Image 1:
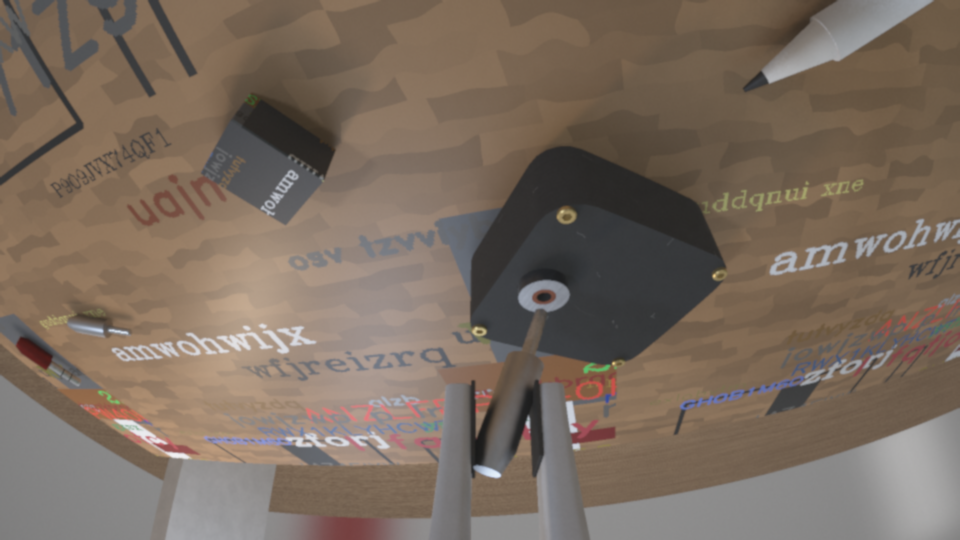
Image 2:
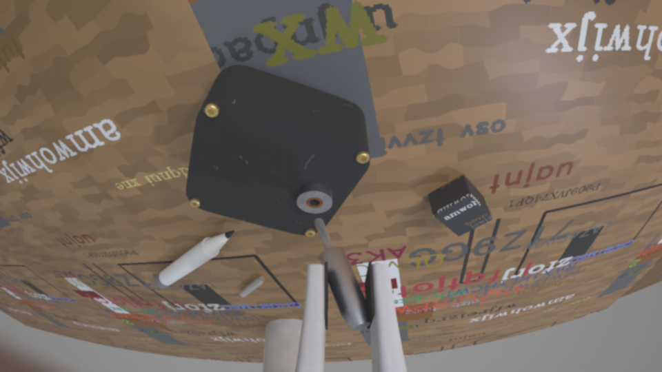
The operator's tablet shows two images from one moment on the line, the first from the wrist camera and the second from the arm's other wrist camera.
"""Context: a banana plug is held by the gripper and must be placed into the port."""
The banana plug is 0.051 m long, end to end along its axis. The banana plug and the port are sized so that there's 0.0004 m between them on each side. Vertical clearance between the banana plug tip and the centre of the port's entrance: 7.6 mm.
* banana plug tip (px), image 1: [541, 311]
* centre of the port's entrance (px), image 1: [544, 297]
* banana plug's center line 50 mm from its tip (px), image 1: [487, 469]
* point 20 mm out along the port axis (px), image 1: [549, 352]
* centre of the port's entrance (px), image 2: [314, 202]
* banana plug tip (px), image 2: [317, 220]
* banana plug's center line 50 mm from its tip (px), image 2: [360, 324]
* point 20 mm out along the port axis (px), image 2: [313, 241]
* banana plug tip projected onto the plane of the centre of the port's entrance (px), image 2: [318, 206]
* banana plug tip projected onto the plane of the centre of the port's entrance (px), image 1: [539, 291]
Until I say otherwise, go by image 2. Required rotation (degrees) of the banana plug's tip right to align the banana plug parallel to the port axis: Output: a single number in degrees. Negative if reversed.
19
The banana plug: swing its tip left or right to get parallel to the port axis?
right
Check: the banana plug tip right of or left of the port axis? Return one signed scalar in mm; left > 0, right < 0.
-2
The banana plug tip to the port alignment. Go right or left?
left
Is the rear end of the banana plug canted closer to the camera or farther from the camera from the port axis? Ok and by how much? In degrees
closer, 2°
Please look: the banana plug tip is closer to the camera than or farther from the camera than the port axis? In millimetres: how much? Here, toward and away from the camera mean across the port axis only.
farther, 3 mm
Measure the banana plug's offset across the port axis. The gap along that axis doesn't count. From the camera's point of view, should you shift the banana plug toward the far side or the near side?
The near side
